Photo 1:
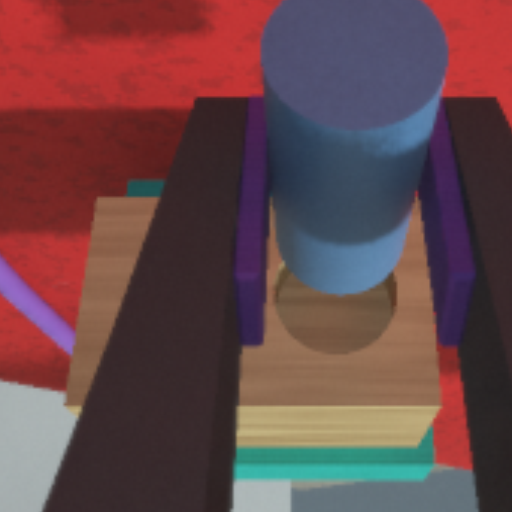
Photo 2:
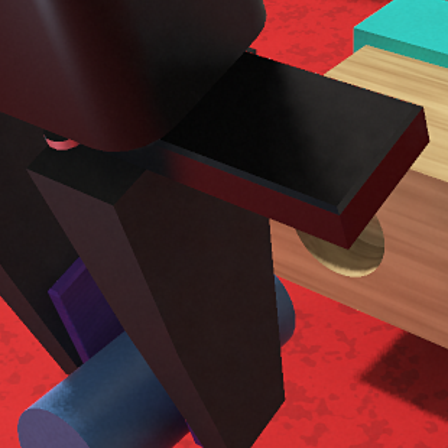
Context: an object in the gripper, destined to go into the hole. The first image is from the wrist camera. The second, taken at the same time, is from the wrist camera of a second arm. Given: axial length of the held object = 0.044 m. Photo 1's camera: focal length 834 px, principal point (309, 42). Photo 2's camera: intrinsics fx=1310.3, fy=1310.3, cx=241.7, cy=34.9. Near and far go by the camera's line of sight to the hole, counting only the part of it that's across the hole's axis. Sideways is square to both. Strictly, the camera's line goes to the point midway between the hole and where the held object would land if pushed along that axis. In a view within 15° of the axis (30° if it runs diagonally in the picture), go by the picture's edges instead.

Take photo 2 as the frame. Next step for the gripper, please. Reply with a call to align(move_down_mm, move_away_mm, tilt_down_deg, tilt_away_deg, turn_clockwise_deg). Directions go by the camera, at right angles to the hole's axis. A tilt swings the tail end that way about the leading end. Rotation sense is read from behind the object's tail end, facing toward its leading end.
align(0.0, 0.0, 0, 0, 0)
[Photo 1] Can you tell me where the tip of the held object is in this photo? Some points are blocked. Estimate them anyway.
(340, 230)
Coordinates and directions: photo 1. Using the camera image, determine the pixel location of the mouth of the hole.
(335, 290)
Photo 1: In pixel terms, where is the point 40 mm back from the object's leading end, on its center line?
(352, 69)
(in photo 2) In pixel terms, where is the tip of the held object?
(251, 299)
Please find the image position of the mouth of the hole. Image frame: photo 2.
(336, 227)
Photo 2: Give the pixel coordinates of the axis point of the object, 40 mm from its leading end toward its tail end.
(80, 446)
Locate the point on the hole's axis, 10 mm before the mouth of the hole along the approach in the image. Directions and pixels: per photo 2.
(303, 255)
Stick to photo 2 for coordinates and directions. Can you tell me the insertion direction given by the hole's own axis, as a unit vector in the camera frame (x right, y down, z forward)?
[0.61, -0.38, 0.69]
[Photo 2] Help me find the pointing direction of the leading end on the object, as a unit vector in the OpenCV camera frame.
[0.61, -0.38, 0.69]
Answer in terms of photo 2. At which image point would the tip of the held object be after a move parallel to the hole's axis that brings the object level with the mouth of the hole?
(336, 227)
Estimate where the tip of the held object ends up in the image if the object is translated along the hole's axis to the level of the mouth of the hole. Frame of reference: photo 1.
(335, 290)
